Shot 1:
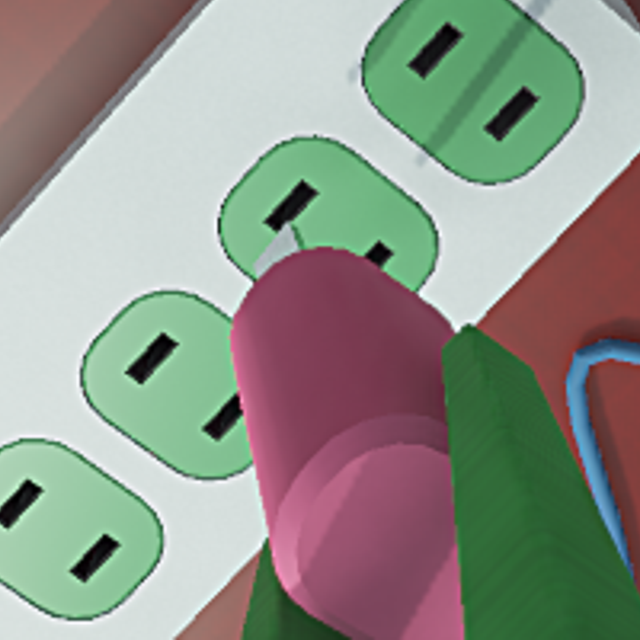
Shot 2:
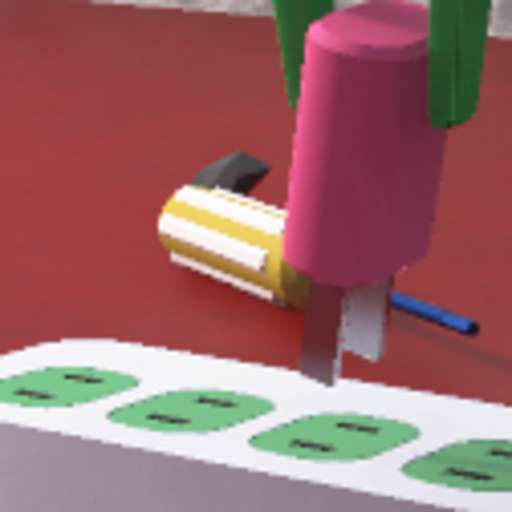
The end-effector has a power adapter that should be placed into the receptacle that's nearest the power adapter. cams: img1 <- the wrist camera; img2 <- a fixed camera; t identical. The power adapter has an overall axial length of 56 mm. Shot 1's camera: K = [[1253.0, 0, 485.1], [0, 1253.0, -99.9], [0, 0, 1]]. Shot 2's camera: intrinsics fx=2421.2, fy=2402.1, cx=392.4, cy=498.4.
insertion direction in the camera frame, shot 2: [-0.01, 0.96, 0.29]
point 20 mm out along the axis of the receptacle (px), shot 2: (336, 310)
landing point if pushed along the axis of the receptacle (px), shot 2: (340, 435)
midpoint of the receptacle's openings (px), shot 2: (336, 436)

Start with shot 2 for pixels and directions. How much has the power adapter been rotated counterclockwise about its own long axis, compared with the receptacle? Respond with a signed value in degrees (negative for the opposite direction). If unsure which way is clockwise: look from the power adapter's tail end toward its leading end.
1
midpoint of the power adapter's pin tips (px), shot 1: (317, 273)
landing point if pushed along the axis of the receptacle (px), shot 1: (323, 232)
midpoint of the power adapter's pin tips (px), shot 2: (340, 368)

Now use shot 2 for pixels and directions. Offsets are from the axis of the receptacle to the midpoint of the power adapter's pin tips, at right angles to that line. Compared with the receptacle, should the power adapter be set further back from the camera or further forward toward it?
Further forward

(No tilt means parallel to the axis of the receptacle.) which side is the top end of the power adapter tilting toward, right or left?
right
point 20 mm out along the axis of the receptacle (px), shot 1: (317, 320)
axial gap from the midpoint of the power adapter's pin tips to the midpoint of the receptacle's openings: 11 mm

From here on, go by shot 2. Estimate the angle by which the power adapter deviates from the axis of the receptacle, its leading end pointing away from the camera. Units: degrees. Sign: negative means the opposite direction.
13

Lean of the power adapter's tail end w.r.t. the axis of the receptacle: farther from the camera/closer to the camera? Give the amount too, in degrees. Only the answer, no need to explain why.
closer, 13°
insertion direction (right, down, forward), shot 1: [-0.06, -0.20, 0.98]
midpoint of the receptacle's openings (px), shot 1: (329, 237)
